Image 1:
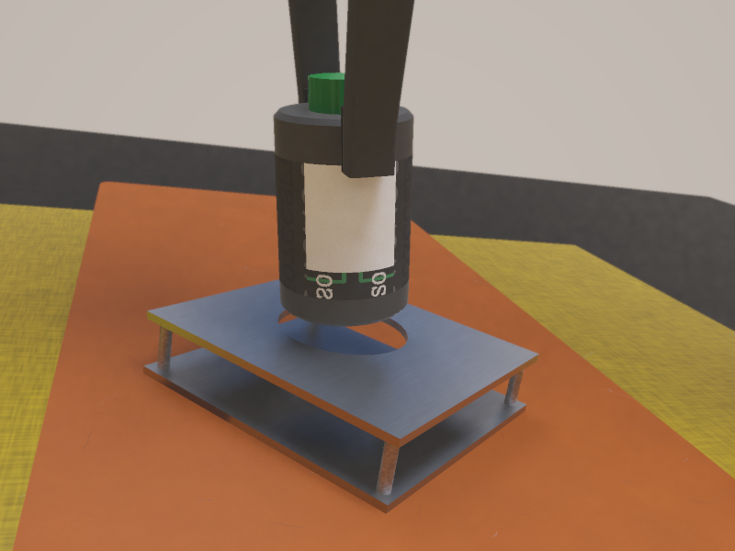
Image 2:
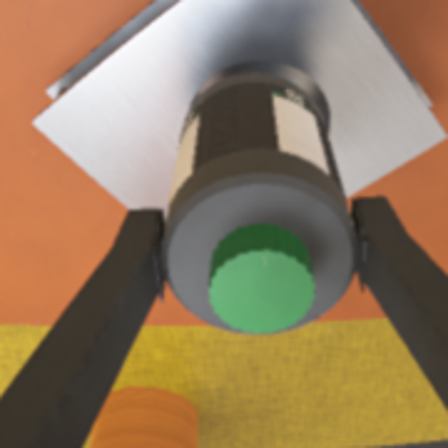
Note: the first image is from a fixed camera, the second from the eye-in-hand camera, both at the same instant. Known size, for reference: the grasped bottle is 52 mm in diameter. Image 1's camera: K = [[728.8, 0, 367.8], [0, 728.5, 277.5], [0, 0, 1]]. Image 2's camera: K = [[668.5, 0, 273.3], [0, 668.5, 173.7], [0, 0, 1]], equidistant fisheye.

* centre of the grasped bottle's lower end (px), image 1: [344, 301]
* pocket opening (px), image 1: [343, 326]
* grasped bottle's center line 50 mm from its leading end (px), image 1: [344, 181]
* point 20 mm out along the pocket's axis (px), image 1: [350, 281]
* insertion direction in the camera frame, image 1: [-0.15, 0.94, 0.30]
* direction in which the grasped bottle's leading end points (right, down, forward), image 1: [-0.01, 0.93, 0.36]
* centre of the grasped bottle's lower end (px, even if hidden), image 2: [253, 139]
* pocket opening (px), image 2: [259, 125]
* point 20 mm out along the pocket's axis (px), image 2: [261, 155]
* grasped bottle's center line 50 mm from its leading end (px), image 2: [257, 211]
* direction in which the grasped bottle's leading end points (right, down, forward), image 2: [-0.05, -0.47, 0.88]
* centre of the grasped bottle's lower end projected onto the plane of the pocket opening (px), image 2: [252, 121]
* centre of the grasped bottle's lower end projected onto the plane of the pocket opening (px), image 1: [340, 329]
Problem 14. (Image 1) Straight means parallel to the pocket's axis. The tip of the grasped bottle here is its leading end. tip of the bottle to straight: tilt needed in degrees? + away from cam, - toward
-3°
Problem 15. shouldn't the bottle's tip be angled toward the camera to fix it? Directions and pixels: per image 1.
yes
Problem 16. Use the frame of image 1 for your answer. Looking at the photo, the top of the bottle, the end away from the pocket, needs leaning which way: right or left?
right
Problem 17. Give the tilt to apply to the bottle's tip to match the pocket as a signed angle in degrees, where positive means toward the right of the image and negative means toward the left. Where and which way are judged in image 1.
-8°
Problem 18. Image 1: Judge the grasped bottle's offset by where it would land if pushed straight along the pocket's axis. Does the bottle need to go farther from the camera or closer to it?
Farther from the camera, by 2.9 mm.
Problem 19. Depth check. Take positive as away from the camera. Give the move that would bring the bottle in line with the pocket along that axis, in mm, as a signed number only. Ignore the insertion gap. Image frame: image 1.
+2.9
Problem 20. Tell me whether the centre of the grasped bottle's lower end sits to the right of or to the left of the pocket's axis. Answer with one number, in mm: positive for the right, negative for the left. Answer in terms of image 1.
-1.1
